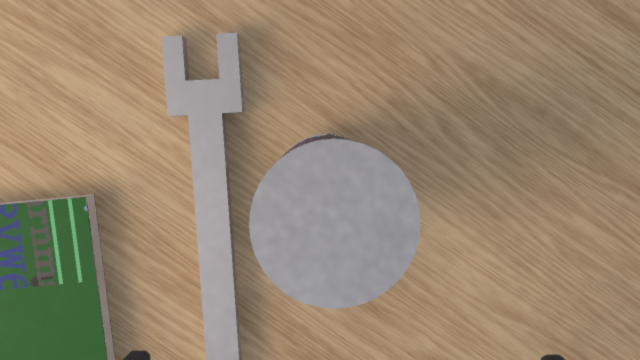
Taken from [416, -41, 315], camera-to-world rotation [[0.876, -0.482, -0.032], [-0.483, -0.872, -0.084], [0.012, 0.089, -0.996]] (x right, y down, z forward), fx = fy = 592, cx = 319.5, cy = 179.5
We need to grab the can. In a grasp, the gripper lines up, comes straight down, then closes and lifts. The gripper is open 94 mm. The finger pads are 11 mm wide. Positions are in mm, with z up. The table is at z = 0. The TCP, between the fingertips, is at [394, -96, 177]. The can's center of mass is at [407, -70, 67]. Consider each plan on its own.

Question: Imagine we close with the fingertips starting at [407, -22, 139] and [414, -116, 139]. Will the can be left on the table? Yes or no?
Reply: Yes

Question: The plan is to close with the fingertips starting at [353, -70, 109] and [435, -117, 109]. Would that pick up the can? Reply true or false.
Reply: false

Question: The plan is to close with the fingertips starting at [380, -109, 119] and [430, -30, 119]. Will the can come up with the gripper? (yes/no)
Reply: yes
